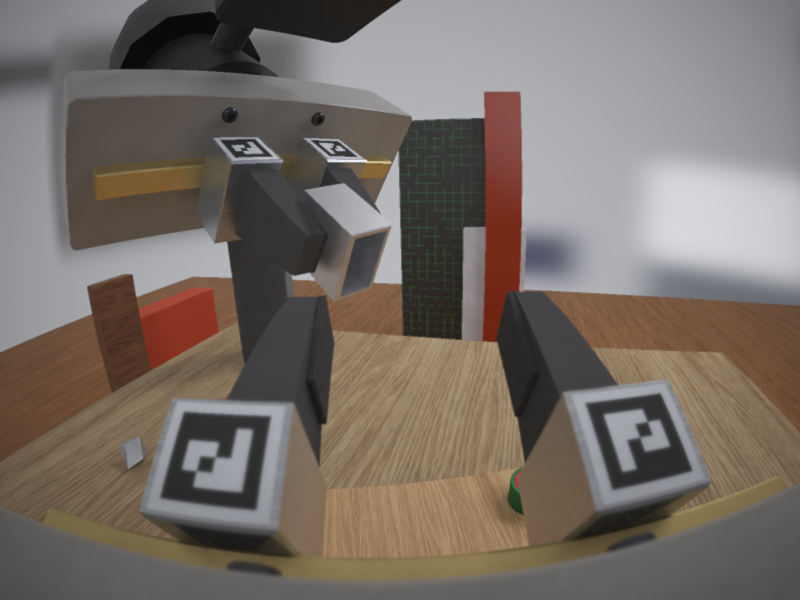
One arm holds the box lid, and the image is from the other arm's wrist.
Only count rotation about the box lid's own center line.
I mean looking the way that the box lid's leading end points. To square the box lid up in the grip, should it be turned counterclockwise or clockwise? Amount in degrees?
counterclockwise, 7 degrees

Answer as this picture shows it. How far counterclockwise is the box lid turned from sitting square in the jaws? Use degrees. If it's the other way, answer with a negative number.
+7
